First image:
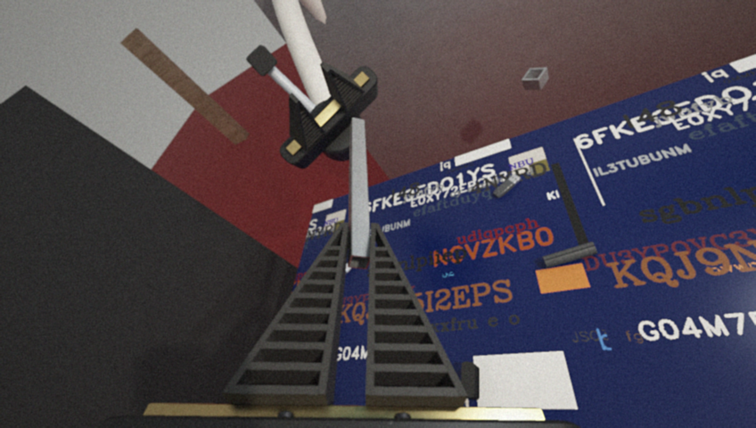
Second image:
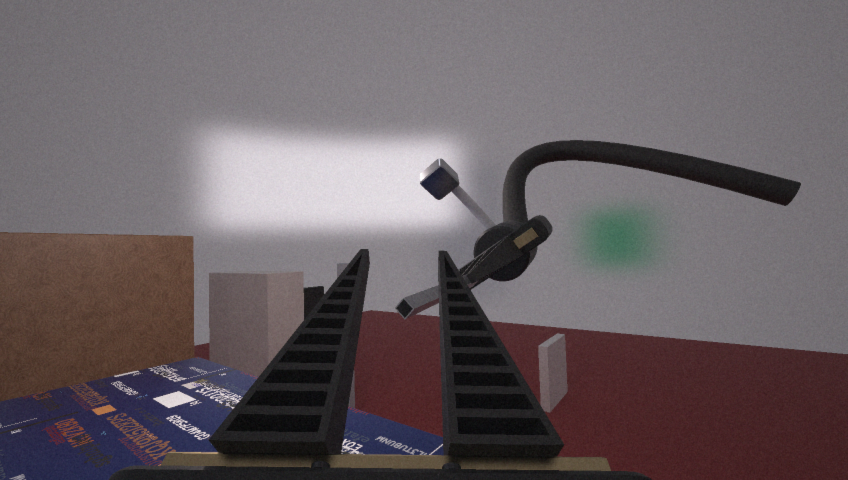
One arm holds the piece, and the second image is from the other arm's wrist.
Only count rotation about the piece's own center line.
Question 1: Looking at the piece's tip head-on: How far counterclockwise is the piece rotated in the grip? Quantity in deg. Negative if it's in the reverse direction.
13
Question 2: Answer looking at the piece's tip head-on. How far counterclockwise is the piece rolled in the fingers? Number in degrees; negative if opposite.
13
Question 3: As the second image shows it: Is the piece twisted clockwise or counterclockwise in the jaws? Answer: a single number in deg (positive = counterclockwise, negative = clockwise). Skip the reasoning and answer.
13
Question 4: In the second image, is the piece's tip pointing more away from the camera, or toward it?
Toward
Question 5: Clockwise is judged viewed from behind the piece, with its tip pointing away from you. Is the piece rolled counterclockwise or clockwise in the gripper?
Clockwise
